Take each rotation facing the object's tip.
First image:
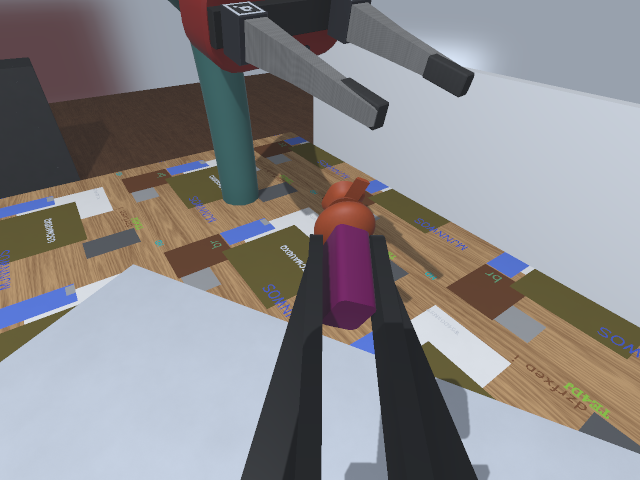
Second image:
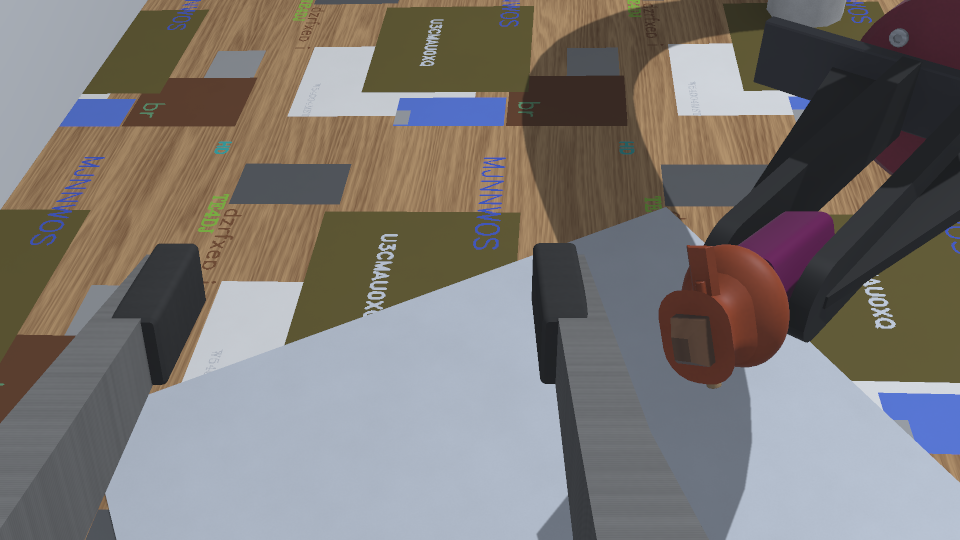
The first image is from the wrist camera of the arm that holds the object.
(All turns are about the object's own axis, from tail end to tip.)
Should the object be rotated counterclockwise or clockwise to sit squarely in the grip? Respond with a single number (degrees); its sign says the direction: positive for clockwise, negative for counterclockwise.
22
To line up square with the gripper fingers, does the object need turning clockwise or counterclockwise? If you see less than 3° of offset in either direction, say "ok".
Clockwise
